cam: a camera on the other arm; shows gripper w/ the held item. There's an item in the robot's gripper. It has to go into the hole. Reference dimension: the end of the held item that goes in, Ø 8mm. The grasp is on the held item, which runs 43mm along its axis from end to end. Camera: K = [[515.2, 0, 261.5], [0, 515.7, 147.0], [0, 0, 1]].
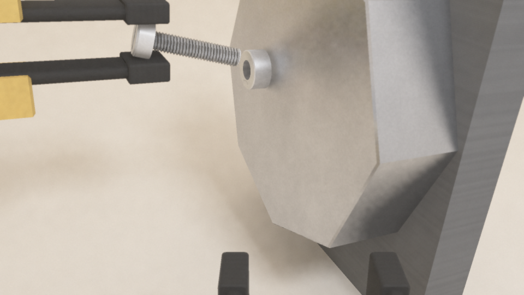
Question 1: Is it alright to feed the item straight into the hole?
Not yet. Tilt the item's tail end 14° down in the image and 3° closer to the camera, pivoting on its tip. Shift the item 0.005 m down in the image and 0.001 m farther from the camera. Then push it straight in.
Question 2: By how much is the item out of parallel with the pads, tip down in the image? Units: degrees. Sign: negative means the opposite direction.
12
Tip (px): (237, 57)
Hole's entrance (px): (246, 69)
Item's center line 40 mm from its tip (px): (142, 38)
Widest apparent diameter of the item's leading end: 18 px
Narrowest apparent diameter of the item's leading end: 6 px
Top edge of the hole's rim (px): (246, 59)
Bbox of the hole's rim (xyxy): [242, 60, 250, 79]
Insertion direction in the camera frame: [0.91, -0.12, 0.40]
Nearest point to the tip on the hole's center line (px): (237, 70)
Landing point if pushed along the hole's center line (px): (246, 57)
